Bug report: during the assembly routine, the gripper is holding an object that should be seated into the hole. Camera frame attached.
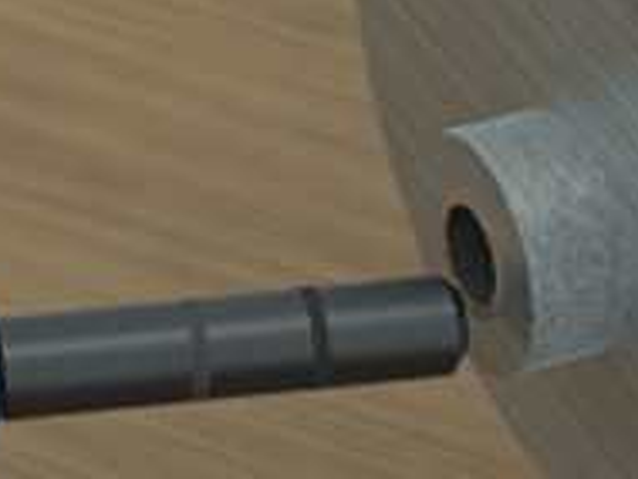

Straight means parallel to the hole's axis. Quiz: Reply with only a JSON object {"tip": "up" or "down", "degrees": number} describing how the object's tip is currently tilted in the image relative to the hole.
{"tip": "down", "degrees": 8}

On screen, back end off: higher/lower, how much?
Higher, 8°

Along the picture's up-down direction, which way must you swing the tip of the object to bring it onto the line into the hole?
Upward

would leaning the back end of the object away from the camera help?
no

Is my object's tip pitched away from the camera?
No.

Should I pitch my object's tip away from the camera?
Yes.

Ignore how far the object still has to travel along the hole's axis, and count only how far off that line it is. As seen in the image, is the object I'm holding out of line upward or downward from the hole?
downward

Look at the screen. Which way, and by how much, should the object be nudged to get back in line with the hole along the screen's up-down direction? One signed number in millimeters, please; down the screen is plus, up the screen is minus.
-3.9 mm

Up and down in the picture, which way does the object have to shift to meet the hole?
Up
